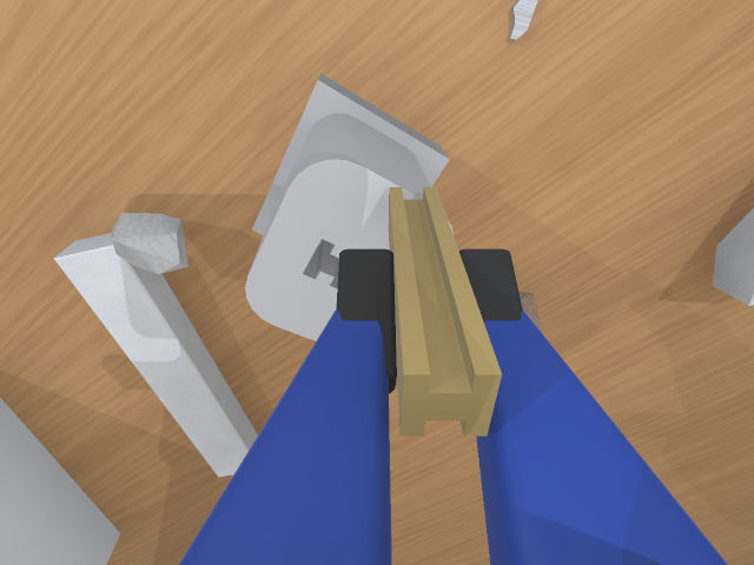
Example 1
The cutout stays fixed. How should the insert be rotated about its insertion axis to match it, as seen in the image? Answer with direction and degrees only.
clockwise 29.8 degrees

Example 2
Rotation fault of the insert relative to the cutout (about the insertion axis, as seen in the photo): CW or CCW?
CCW

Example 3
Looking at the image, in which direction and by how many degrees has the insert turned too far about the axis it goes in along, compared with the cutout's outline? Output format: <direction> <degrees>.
counterclockwise 29.8

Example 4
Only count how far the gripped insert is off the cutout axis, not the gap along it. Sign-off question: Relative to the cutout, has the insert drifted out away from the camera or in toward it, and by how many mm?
In toward the camera, 12.0 mm

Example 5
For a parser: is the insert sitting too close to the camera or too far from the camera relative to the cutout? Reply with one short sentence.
It is too close to the camera.

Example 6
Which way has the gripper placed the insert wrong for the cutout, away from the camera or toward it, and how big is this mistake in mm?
Toward the camera, 12.0 mm.

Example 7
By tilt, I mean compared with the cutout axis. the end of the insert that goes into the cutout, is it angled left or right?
right

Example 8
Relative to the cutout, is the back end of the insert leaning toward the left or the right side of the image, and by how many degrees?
Toward the left side, 3.4 degrees

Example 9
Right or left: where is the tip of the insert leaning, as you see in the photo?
right

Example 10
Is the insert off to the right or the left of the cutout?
It's off to the right.
